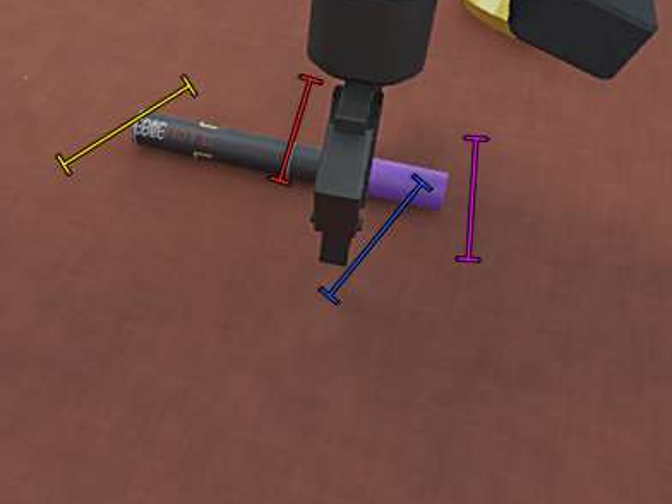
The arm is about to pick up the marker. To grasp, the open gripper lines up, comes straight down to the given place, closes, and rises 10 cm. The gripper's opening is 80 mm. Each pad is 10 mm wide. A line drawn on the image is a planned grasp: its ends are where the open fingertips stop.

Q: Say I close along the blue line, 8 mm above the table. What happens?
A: A finger hits the marker on the way in.
